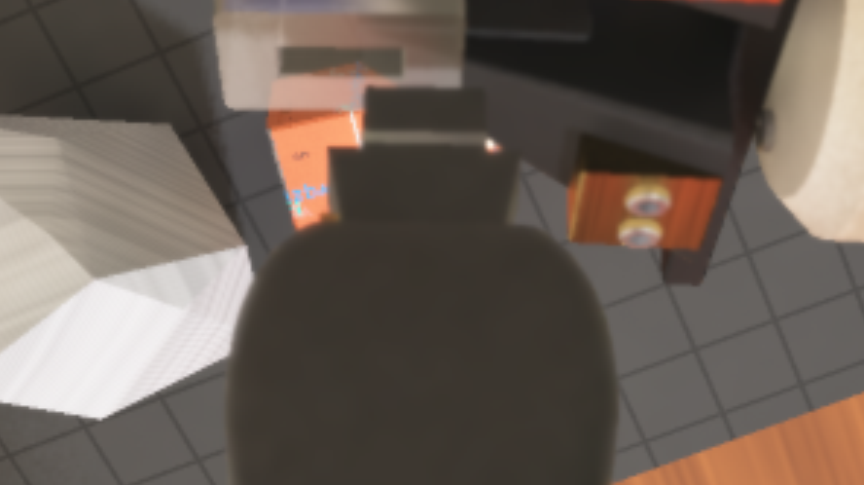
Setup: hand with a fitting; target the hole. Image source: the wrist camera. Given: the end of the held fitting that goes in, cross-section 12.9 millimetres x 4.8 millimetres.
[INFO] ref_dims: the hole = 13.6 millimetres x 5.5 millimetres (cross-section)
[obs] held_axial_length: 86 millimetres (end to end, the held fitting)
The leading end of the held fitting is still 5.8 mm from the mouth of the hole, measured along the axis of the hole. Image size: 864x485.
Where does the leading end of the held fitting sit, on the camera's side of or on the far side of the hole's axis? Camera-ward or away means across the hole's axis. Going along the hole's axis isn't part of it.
Camera's side

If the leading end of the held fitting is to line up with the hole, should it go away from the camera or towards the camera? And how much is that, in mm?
0.9 mm away

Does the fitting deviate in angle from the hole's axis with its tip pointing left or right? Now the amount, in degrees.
1° right

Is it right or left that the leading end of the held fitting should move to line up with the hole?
Left

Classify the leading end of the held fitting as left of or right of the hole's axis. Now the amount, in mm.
9.1 mm right

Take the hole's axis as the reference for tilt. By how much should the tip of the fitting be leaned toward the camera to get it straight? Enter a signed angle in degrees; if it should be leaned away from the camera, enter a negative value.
21°

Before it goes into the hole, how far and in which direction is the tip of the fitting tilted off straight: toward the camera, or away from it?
21° away from the camera
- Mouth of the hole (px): (340, 63)
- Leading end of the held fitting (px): (424, 104)
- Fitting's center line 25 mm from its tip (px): (422, 259)
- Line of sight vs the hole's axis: 55°
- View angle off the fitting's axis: 36°
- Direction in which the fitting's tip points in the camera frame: [0.00, -0.52, 0.86]
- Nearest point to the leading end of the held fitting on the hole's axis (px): (339, 108)
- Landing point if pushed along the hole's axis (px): (424, 59)
